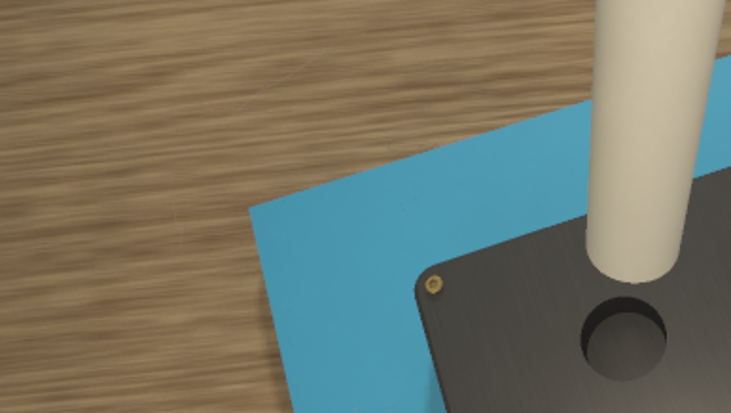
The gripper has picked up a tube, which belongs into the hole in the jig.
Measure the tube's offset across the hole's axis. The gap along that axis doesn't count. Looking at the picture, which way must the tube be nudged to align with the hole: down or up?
Down
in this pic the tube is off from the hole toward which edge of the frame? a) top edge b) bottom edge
a
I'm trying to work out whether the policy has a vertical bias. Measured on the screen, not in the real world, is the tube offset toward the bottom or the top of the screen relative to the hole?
Top
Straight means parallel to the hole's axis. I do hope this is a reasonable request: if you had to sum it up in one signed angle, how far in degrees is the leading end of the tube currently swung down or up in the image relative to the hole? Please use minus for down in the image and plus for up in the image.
-20°
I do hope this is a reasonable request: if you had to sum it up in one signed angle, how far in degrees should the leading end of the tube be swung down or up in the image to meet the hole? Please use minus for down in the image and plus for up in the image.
+20°
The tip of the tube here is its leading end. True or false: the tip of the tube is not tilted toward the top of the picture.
True
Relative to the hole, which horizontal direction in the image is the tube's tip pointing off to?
Left
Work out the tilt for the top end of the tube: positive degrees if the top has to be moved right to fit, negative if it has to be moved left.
-6°
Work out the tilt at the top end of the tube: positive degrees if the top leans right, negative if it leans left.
+6°
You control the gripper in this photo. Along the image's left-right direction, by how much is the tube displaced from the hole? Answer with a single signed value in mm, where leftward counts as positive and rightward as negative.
-4.0 mm
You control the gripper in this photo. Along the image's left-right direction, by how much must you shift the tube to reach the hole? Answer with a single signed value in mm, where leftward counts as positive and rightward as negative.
+4.0 mm
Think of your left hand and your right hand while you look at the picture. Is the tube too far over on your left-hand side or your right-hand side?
It's too far over on the right-hand side.
